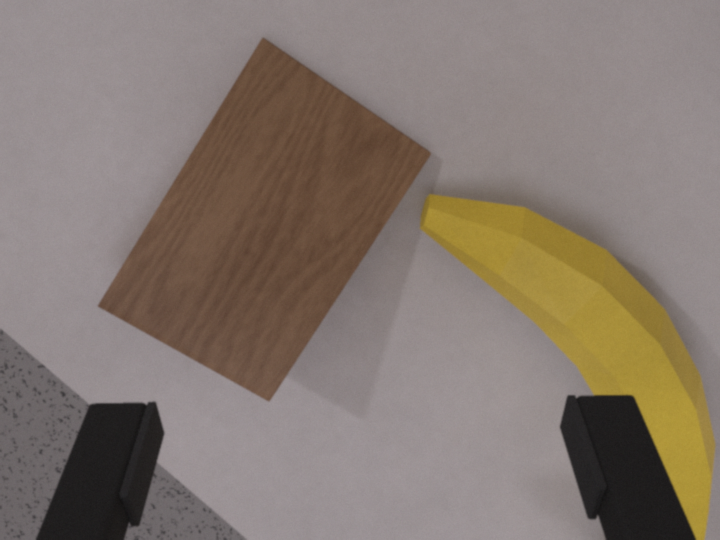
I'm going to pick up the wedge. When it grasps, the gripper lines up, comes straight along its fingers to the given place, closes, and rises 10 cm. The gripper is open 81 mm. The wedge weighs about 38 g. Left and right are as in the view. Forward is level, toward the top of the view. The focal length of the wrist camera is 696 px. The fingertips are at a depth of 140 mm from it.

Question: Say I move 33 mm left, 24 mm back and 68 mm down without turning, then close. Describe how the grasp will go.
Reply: It slips out as the fingers close.
